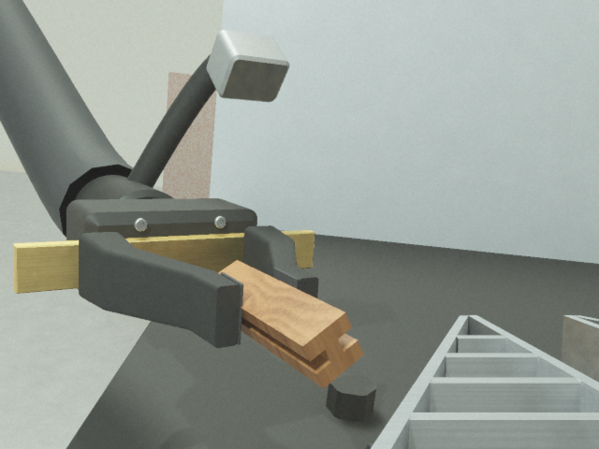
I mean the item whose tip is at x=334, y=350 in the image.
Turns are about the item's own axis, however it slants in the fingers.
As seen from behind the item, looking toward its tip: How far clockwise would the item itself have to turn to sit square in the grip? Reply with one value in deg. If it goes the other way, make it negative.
-30
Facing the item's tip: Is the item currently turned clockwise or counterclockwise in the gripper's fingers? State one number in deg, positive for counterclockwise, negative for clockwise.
30
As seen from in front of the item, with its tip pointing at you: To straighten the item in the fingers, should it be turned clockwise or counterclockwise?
clockwise
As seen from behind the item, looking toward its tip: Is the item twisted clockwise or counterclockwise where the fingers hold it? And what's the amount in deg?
30° clockwise
